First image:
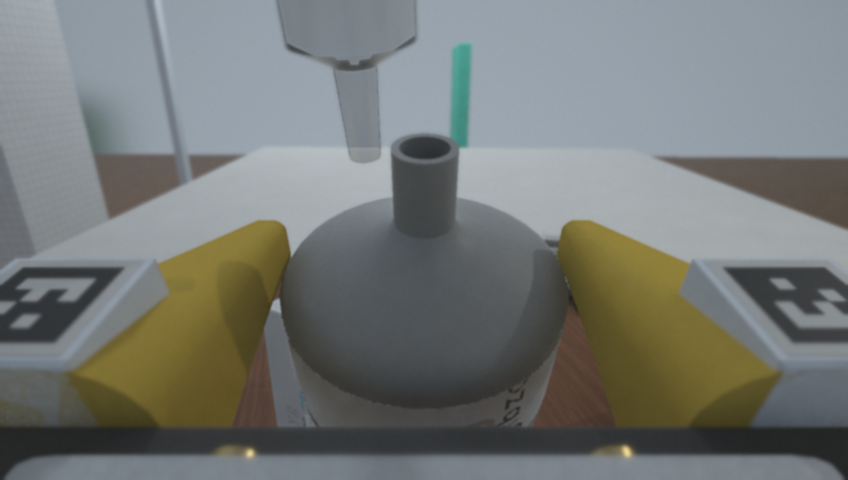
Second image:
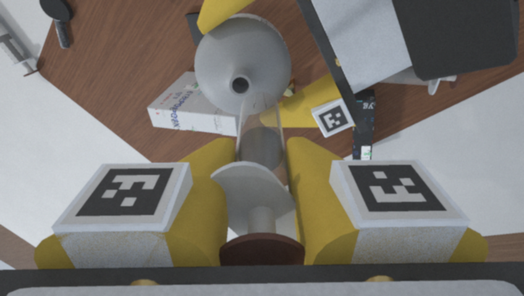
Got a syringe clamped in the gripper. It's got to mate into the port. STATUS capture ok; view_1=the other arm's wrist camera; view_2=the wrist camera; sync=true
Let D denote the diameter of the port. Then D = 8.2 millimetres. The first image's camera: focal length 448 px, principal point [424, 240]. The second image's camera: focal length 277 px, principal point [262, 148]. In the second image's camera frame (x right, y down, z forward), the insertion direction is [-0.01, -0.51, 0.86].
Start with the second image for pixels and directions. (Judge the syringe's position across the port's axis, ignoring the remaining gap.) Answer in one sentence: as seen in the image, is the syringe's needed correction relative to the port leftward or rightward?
Its needed correction is leftward.

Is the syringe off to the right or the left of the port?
It's off to the right.

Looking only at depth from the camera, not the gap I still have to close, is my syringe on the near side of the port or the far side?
It's on the far side.

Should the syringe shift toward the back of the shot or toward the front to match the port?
Toward the front
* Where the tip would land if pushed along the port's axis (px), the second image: [259, 94]
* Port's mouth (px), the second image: [240, 85]
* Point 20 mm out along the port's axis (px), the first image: [425, 6]
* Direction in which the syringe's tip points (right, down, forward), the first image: [0.03, 0.80, 0.59]

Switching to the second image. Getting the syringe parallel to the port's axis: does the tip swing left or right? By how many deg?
Right, 0.3°
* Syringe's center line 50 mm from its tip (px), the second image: [260, 152]
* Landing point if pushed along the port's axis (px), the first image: [366, 164]
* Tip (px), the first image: [365, 156]
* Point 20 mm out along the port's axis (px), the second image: [237, 100]

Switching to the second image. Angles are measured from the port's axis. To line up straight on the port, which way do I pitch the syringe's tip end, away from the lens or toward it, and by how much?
Away from the lens, 2.0°

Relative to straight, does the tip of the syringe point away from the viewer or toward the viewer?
toward
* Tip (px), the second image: [259, 95]
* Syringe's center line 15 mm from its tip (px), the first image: [352, 47]
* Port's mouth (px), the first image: [424, 147]
